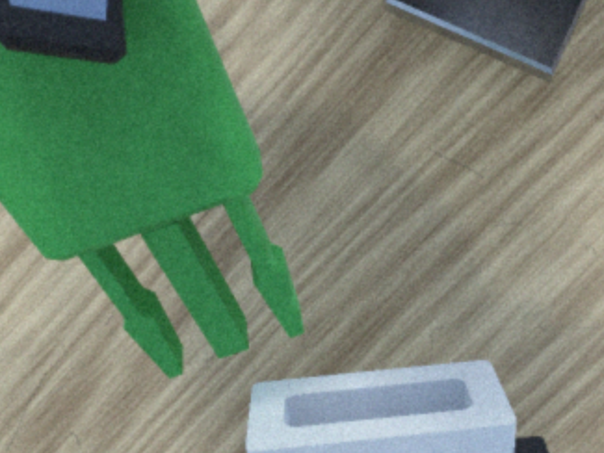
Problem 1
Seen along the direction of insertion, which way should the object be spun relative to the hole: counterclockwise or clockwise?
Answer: It should be spun clockwise.

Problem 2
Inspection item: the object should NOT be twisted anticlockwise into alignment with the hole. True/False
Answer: True

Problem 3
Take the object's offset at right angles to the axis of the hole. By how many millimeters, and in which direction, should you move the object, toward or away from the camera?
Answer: 14.3 mm toward the camera

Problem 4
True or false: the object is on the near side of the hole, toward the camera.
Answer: False

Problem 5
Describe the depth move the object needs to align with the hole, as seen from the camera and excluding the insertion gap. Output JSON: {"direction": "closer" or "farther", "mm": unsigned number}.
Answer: {"direction": "closer", "mm": 14.3}

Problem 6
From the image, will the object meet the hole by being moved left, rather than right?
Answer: No

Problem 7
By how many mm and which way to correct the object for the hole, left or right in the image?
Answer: 15.3 mm right

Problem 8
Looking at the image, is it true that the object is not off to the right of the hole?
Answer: Yes

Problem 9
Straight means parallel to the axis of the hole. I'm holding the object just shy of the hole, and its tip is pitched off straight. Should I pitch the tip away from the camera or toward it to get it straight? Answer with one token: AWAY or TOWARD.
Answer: TOWARD

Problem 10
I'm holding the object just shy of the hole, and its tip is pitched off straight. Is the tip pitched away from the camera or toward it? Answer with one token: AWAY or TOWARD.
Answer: AWAY

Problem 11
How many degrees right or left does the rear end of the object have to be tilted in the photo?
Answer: 14° right.

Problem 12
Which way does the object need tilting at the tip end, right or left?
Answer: Left
